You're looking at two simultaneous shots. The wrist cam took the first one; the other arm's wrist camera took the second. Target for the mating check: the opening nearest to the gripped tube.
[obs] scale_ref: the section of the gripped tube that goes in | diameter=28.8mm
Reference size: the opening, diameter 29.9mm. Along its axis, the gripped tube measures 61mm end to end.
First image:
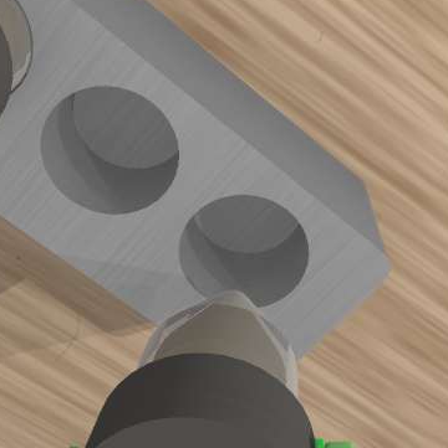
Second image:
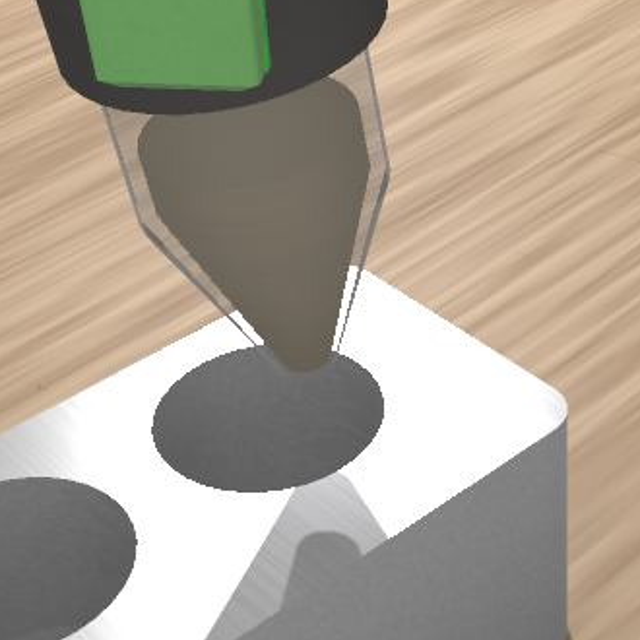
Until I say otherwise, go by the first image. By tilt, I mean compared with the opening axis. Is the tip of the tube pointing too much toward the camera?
No
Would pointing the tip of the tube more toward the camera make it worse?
No
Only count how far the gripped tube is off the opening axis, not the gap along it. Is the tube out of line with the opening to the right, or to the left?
left
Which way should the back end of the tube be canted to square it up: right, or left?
It should be canted right.
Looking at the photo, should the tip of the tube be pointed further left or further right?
It should be pointed further left.
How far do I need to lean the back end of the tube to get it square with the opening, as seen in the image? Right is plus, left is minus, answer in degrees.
3°
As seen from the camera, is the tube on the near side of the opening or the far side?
far
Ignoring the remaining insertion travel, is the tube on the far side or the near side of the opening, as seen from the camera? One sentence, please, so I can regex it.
It is on the far side.
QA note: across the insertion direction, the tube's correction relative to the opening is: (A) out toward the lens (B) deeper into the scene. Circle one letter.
A
